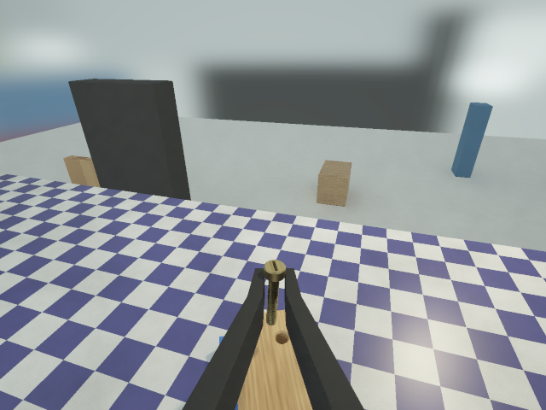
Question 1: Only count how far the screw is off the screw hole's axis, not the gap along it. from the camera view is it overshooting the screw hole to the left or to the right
to the left

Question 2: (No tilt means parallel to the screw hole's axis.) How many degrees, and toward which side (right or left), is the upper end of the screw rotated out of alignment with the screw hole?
4° to the right

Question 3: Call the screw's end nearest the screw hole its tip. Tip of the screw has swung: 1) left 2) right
1
